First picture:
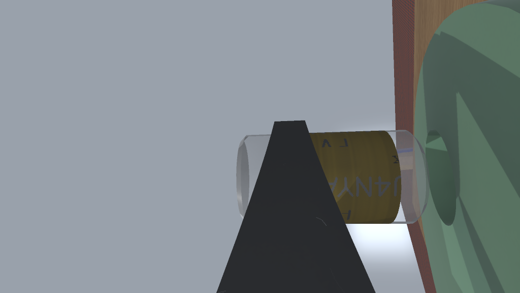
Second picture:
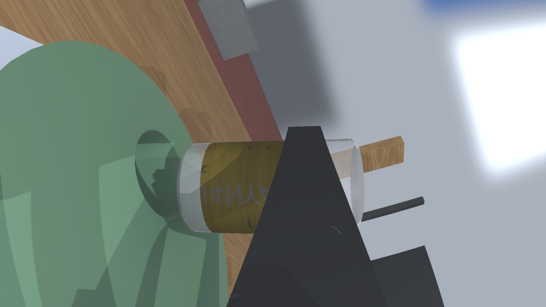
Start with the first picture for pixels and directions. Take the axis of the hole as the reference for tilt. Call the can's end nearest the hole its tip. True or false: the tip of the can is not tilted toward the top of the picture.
True

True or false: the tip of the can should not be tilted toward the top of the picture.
False

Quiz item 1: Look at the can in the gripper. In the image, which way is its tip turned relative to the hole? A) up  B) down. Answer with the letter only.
B

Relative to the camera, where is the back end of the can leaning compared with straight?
Toward the camera

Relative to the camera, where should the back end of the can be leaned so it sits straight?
Away from the camera

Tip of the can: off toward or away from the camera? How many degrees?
Away, 12.9°

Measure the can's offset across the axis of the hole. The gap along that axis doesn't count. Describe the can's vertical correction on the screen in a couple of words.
Move it down

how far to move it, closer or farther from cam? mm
farther, 8.5 mm

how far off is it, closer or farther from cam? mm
closer, 8.5 mm
